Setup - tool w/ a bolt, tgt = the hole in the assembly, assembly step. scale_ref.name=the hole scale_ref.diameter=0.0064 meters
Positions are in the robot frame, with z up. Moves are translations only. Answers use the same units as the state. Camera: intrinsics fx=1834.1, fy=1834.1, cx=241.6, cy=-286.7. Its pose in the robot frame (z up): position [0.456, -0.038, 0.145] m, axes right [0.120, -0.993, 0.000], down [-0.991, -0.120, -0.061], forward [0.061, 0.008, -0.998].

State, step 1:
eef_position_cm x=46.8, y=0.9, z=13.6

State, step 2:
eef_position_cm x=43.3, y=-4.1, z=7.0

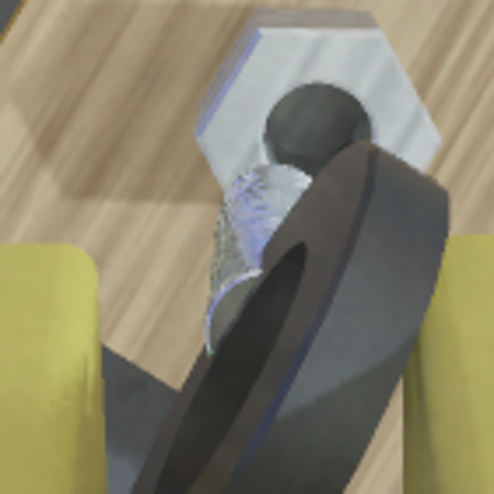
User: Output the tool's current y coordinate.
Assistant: -4.1 cm
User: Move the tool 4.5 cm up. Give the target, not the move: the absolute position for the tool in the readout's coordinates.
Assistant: x=43.3, y=-4.1, z=11.5
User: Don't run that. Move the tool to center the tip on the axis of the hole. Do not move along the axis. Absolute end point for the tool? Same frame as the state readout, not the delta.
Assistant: x=43.6, y=-4.3, z=7.0
